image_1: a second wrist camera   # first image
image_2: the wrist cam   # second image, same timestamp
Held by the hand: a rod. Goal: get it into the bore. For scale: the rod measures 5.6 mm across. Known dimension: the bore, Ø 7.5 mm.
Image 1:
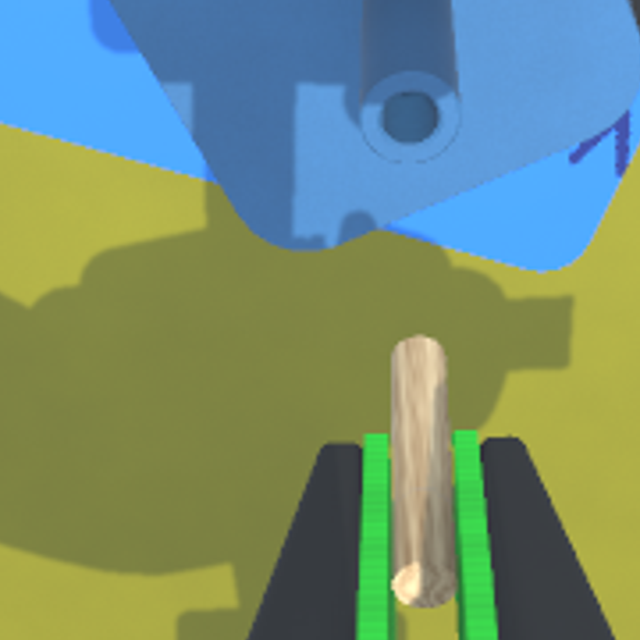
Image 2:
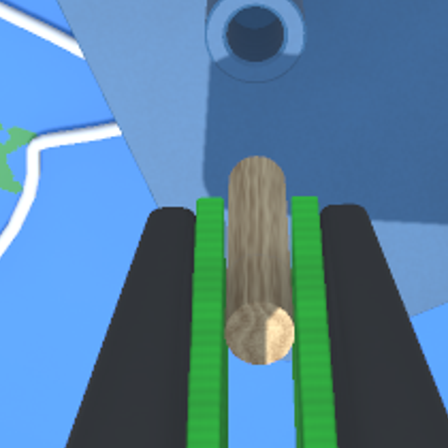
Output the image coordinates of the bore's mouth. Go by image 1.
(410, 120)
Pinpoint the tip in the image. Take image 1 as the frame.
(418, 358)
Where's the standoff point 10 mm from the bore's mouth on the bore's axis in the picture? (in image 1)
(411, 157)
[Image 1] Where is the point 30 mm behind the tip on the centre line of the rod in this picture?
(424, 554)
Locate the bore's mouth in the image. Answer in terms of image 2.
(255, 35)
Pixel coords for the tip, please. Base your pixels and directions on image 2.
(256, 182)
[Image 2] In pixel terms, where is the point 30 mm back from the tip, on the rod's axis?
(259, 312)
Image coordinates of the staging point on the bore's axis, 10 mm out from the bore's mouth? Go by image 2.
(255, 57)
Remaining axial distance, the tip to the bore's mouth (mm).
53.6 mm
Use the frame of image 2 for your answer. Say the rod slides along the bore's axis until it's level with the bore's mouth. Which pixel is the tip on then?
(254, 36)
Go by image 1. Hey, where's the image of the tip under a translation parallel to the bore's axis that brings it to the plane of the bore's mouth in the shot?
(411, 119)
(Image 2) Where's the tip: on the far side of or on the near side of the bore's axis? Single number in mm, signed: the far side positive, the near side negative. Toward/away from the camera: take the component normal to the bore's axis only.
0.0
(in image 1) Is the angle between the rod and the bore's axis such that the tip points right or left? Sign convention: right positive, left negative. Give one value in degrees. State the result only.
0
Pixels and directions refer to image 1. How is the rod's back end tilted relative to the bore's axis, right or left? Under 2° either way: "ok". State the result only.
ok
